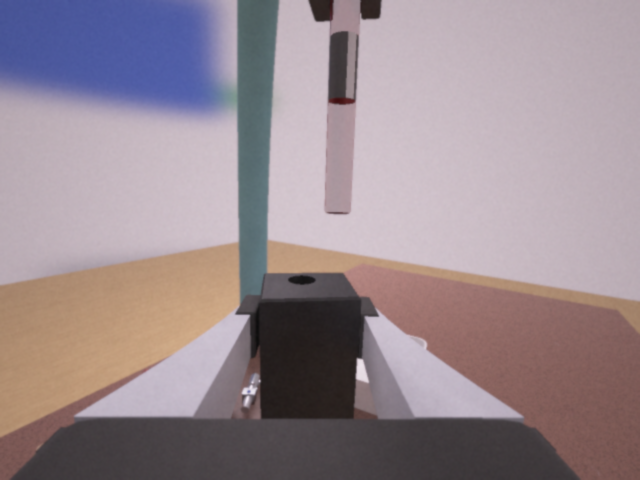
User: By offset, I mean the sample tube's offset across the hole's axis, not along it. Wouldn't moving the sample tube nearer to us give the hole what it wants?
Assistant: Yes
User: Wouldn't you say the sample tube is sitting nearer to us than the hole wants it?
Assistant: No
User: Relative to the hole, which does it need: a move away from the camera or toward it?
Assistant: toward
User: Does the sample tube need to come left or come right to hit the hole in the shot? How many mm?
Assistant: Left, 14.1 mm
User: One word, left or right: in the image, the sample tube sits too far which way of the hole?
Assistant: right
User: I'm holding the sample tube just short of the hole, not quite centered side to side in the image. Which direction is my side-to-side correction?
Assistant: Leftward.
